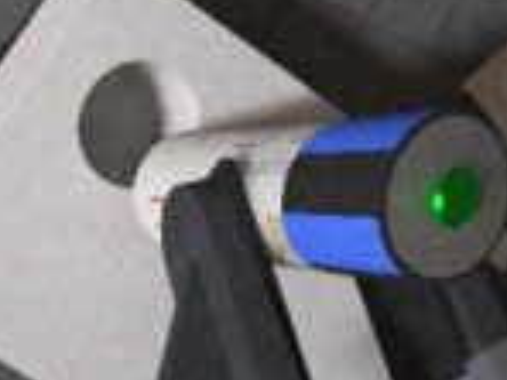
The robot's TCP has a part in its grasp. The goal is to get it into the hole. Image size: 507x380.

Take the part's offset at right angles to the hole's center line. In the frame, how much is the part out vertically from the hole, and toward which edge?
7.0 mm, toward the bottom edge
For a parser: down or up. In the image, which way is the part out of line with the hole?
down
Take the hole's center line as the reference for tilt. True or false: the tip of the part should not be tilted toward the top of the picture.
False
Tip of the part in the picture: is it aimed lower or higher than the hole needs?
lower
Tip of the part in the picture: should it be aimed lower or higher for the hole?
higher
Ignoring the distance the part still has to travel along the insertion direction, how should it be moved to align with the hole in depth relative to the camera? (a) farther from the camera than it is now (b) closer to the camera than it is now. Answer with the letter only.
b
